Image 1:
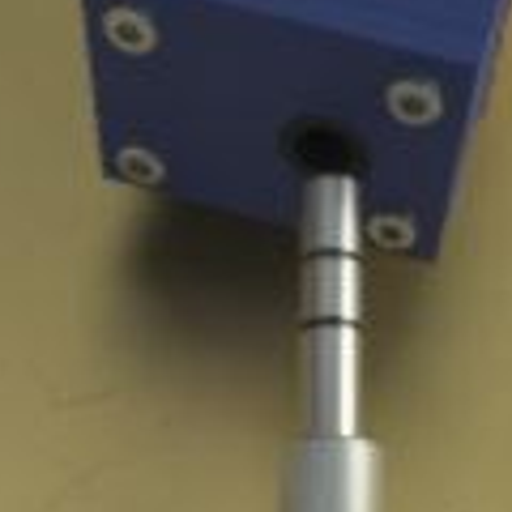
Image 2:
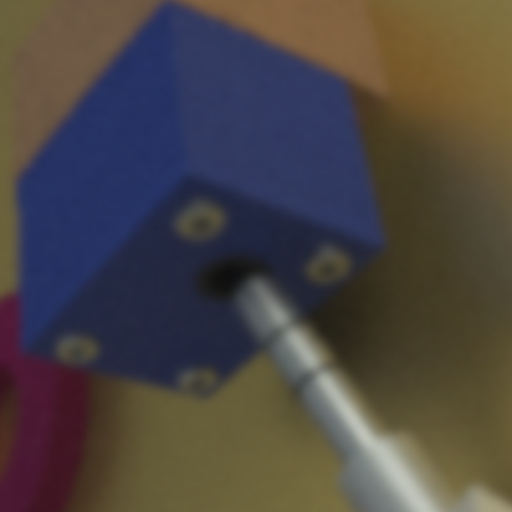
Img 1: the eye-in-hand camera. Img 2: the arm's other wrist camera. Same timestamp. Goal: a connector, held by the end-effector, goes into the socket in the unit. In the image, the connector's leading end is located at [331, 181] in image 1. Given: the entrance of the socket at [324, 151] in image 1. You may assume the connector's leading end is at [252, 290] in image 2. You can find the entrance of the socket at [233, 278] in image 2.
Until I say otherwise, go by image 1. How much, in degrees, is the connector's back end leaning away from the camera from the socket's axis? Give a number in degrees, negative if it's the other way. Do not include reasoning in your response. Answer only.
12

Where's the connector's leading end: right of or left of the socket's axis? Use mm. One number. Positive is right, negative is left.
1.8

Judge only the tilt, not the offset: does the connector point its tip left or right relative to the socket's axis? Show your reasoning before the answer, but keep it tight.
Tip at [331, 181]
30 mm back along its center line: [330, 451]
If it were straight, that would be at [251, 411]
The difference has a component of 90.3 px right
At about 9.95 px/mm, that's 90.3 / 9.95 = 9.1 mm
Its back end leans asin(9.1 / 30) = 18° that way, so its tip points left
=> Left
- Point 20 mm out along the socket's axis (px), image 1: [272, 297]
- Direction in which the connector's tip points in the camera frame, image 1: [0.01, -0.98, 0.20]
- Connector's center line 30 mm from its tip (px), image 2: [376, 464]
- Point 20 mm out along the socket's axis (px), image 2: [254, 411]
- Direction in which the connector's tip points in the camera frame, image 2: [-0.55, -0.75, 0.36]
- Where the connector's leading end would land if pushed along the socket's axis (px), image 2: [250, 275]
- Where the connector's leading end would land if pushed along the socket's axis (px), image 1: [337, 164]
